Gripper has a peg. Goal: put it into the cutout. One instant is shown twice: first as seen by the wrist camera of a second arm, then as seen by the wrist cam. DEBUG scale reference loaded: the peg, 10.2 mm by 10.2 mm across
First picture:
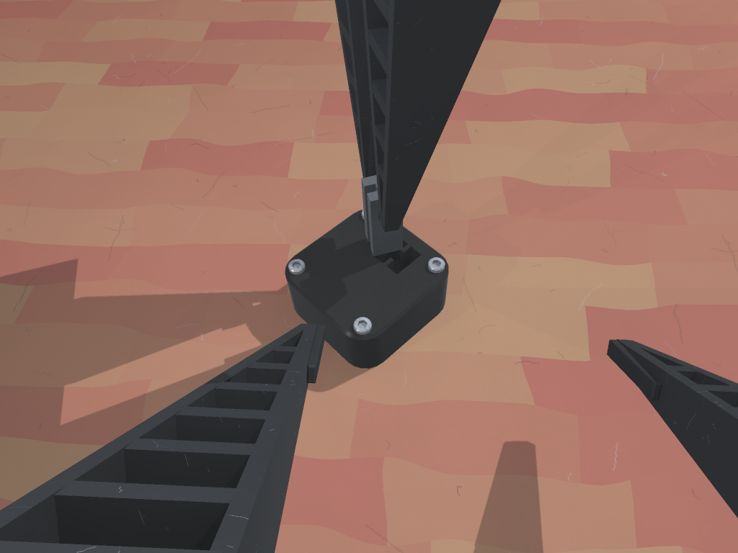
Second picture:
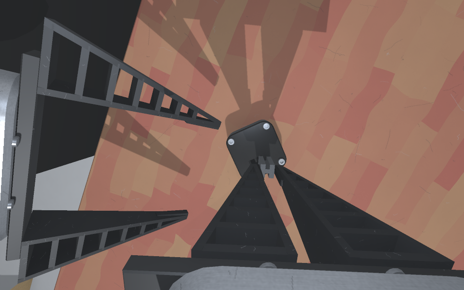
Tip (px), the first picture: (383, 241)
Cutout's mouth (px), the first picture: (396, 254)
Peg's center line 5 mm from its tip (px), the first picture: (383, 232)
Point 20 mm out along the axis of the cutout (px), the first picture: (396, 214)
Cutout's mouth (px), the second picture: (257, 164)
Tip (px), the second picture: (264, 162)
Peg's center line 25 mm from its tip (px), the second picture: (267, 170)
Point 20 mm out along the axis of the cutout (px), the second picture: (259, 171)
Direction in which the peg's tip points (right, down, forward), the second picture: [0.07, -0.17, 0.98]
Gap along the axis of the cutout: 2.0 mm
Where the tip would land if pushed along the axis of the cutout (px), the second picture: (264, 161)
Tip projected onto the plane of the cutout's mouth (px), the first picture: (384, 245)
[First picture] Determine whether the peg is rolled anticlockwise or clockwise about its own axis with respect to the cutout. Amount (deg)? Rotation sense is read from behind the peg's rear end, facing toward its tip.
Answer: Clockwise, 27°
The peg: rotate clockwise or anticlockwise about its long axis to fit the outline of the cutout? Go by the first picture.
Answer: Anticlockwise
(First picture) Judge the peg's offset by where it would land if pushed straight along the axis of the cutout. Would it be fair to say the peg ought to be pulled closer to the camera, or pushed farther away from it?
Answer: pulled
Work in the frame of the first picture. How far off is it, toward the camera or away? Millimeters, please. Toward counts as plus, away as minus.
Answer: -4.2 mm
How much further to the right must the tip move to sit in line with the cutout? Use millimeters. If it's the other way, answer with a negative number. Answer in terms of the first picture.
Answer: 4.4
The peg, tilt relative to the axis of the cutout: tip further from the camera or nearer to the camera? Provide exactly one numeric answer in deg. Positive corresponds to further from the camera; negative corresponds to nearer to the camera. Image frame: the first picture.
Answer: 0
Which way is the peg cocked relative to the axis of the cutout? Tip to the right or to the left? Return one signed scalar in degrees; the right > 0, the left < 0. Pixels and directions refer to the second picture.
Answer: 0
